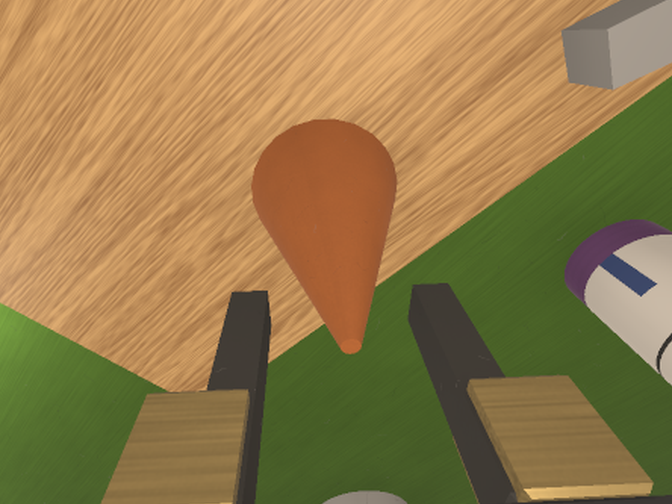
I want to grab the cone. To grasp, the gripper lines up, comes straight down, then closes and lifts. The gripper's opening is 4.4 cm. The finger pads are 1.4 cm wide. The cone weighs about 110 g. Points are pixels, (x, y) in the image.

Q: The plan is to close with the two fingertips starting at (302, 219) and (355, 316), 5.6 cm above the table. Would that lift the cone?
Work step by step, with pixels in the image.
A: Way in: clear.
The fingers overlap it by 3.3 cm from their tips.
Width at the pads: 2.7 cm
Once gripped, the pads press on it about 20° from head-on.
Weight: about 110 g
Center of mass: (328, 216), 0.3 cm horizontally from the middle of where it's gripped
The pads can hold that.
Answer: Yes.
